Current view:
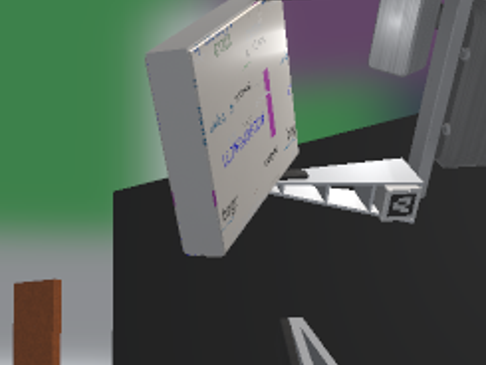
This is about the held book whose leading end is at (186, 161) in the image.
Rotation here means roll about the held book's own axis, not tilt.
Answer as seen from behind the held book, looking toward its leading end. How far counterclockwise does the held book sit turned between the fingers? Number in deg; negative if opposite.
-13

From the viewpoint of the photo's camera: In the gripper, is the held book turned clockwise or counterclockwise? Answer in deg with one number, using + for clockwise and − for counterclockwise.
-13

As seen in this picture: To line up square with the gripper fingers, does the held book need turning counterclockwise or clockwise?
clockwise

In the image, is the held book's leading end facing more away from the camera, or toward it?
toward

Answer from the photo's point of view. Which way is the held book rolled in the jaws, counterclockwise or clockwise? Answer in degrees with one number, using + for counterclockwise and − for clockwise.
13
